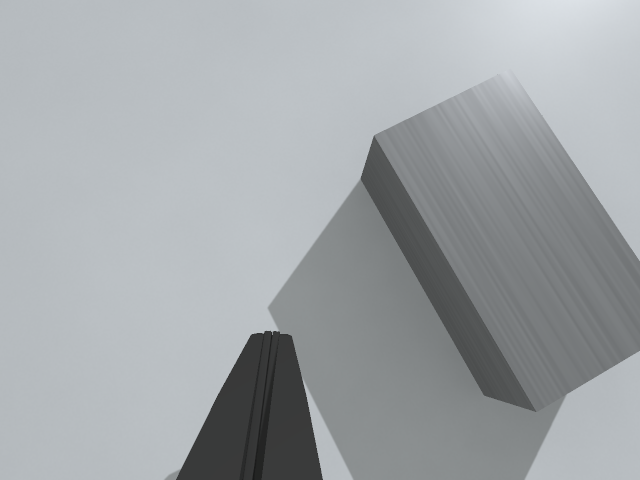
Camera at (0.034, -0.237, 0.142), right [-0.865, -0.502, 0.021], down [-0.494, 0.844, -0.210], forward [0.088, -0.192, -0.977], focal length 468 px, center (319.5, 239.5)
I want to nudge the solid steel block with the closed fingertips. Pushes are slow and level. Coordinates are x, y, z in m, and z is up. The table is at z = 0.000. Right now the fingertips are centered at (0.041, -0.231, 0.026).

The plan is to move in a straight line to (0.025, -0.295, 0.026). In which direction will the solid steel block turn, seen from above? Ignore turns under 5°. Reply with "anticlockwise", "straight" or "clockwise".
clockwise
